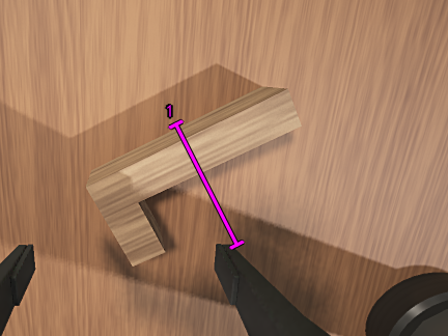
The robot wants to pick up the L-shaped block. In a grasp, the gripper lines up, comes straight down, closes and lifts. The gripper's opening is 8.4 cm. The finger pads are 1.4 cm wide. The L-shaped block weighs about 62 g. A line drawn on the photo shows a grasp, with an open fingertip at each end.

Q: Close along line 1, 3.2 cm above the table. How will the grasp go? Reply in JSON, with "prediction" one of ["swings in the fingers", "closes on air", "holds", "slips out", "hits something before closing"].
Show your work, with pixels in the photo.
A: Open fingertips: (175, 124) and (236, 244)
Way in: clear.
Between the pads: nothing. They close 0.4 cm short of it.
Answer: {"prediction": "closes on air"}
